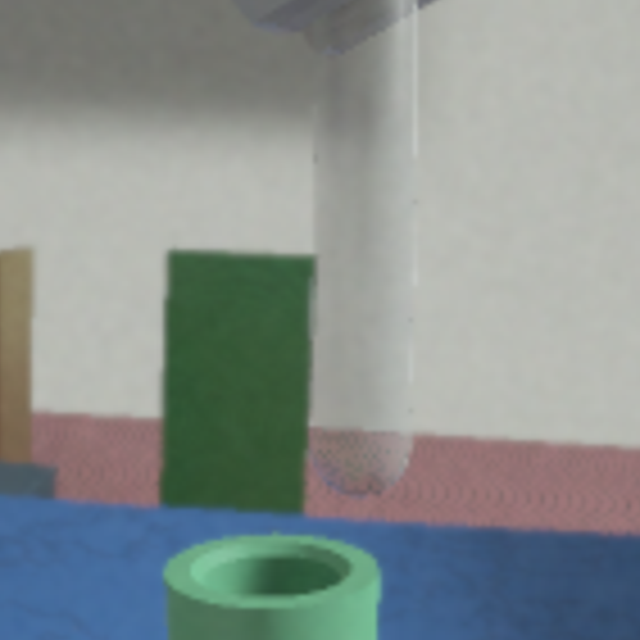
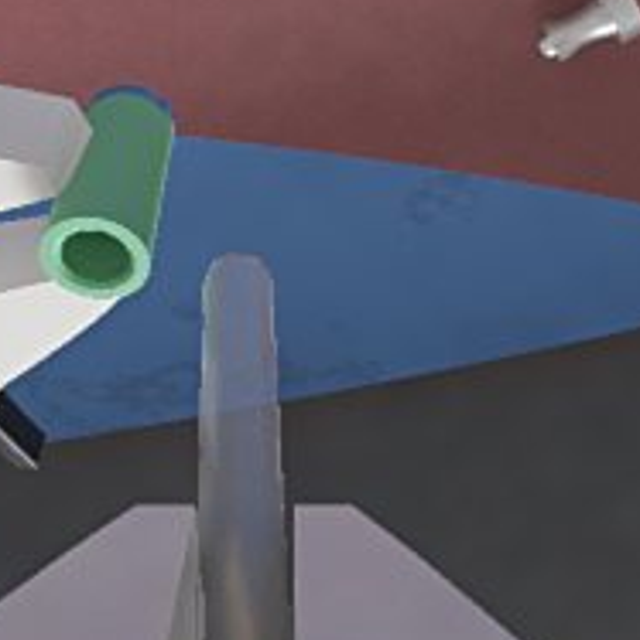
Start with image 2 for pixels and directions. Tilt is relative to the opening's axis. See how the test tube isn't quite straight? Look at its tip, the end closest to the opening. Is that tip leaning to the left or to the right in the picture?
Left
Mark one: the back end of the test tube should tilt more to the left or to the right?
left
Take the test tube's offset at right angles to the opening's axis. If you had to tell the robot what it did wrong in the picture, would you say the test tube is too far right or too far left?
I'd say it's too far right.
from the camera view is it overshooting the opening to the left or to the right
to the right
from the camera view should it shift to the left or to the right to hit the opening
to the left
